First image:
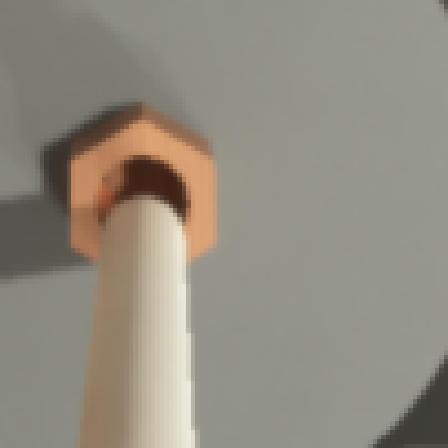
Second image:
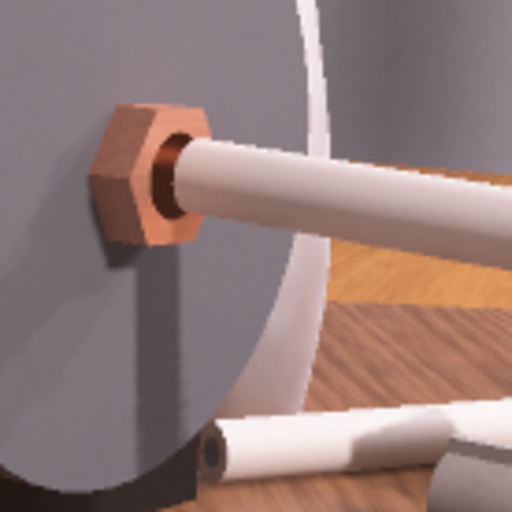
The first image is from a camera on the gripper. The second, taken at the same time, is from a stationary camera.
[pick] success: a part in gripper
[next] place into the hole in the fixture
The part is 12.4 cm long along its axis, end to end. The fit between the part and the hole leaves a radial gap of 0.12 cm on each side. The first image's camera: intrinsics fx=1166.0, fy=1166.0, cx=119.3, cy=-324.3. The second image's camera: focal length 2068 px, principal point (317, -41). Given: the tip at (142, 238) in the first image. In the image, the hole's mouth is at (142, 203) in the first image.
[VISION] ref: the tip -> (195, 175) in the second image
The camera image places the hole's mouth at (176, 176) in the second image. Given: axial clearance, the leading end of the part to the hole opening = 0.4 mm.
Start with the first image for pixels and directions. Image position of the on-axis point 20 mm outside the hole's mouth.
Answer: (144, 258)
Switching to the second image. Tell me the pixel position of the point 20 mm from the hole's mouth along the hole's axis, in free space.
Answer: (269, 188)
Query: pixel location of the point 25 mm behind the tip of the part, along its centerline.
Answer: (310, 195)
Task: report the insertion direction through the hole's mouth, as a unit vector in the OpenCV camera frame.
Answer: [-0.85, -0.05, 0.53]
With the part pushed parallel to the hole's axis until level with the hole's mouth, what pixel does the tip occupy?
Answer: (194, 175)
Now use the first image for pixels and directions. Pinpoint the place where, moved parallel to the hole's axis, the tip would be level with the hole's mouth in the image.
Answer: (142, 237)
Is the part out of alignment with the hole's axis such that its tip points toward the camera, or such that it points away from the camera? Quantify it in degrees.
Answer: 1.0° away
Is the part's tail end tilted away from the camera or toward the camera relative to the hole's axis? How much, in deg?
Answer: 1.0° toward
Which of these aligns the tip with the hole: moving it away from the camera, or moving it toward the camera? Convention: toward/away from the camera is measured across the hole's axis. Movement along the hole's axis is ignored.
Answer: toward
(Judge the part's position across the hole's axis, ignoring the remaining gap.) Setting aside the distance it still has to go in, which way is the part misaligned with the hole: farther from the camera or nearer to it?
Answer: Farther
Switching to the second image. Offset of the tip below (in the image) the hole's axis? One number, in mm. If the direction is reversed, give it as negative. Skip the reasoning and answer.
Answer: -0.6
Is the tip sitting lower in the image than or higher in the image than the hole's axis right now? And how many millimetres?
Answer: 0.6 mm higher
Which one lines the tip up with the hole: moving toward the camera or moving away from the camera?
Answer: toward
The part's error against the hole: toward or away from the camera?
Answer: Away
